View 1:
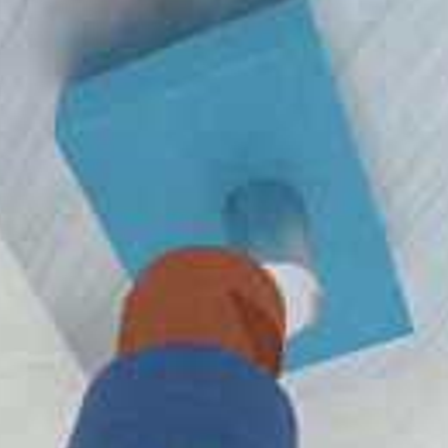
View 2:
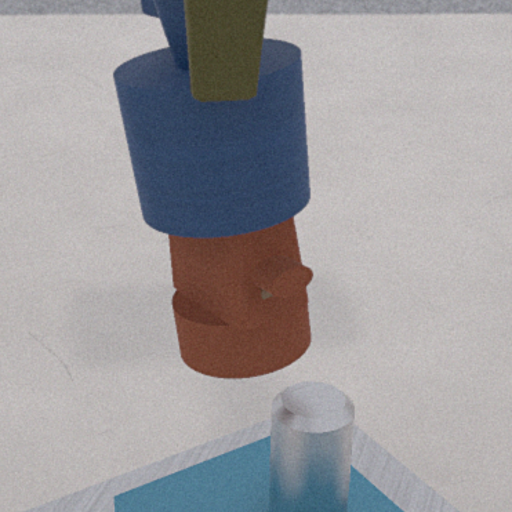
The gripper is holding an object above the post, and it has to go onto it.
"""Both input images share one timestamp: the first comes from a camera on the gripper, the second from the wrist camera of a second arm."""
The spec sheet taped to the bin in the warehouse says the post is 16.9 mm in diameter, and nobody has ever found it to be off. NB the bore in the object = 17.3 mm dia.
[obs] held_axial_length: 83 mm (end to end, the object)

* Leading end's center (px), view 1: (206, 313)
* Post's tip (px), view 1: (275, 308)
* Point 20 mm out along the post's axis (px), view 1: (285, 383)
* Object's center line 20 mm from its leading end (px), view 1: (194, 386)
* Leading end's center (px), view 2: (245, 344)
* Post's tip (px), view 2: (313, 399)
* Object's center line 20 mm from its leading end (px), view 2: (233, 254)
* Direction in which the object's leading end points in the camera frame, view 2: [0.10, 0.89, 0.45]
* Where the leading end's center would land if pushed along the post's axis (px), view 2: (245, 386)
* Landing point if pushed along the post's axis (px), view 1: (204, 277)
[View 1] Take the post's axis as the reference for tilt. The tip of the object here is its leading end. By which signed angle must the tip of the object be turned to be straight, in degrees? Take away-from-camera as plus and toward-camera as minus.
-4°
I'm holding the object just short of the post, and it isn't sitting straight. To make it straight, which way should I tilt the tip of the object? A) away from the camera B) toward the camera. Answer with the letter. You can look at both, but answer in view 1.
B
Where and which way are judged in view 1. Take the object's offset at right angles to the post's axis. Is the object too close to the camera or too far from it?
Too close
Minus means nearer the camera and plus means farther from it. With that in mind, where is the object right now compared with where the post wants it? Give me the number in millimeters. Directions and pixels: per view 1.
-8.3 mm
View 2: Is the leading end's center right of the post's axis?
No
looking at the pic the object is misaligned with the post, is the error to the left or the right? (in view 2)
to the left
